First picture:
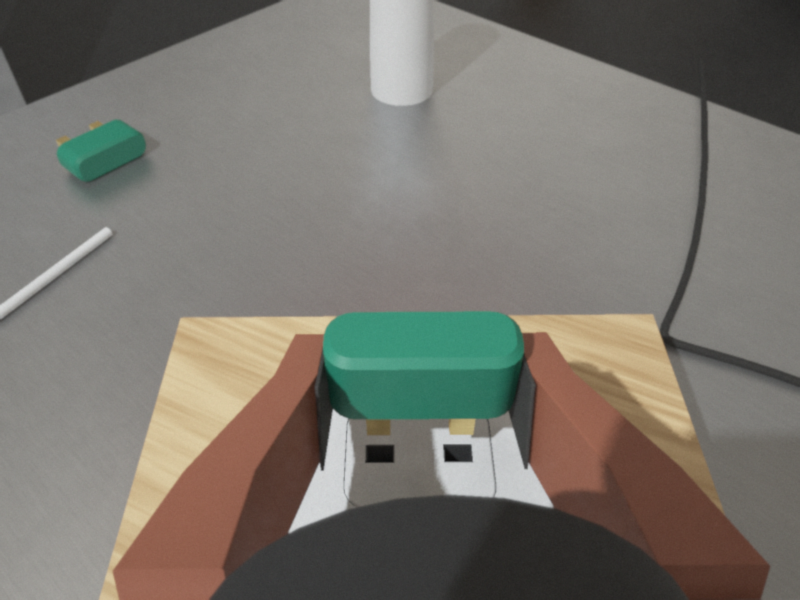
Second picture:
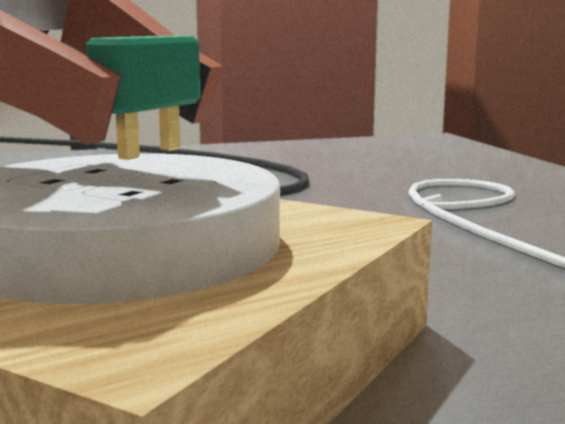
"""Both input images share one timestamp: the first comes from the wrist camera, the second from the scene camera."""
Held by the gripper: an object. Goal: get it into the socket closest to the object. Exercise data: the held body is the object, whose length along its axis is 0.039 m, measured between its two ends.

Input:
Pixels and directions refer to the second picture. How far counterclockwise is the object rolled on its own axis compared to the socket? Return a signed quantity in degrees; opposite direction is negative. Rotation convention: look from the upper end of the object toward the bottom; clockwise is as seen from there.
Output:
0.0
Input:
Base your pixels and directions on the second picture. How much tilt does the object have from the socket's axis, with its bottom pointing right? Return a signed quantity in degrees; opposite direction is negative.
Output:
0.0
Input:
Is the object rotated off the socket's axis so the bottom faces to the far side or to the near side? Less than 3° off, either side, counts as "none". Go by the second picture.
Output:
none
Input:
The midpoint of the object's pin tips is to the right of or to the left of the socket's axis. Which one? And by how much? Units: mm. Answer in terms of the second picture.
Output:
0.0 mm
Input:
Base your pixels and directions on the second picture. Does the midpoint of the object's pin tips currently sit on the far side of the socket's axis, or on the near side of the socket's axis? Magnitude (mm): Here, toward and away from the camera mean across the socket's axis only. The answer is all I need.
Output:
0.0 mm
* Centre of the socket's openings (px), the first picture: (418, 453)
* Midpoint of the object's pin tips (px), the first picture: (419, 430)
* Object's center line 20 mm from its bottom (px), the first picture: (421, 385)
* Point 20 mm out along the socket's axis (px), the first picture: (420, 413)
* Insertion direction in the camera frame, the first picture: [0.00, 0.69, 0.73]
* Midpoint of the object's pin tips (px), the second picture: (150, 153)
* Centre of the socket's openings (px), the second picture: (151, 187)
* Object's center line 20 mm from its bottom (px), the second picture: (147, 95)
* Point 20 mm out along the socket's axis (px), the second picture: (149, 130)
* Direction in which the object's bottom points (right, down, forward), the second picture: [0.00, 0.97, 0.25]
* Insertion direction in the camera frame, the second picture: [0.00, 0.97, 0.25]
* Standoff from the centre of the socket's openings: 11.9 mm
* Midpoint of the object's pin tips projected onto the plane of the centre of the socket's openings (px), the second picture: (152, 187)
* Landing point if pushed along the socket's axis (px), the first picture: (418, 453)
